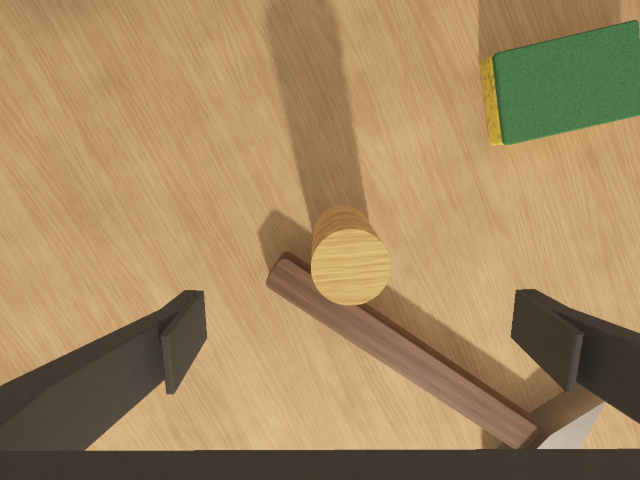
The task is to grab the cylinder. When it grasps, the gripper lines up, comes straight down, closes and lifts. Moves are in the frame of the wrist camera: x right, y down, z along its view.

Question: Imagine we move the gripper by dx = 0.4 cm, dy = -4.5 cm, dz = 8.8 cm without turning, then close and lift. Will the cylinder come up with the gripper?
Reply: No

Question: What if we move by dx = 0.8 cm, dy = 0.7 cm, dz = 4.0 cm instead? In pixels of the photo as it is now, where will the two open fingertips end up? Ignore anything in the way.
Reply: (248, 312) and (488, 312)

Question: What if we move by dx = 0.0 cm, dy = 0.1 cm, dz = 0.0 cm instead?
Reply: (206, 318) and (512, 317)

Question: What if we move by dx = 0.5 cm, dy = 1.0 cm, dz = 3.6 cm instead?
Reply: (241, 320) and (485, 320)

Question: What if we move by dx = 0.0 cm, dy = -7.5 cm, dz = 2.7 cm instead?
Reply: (224, 124) and (481, 123)
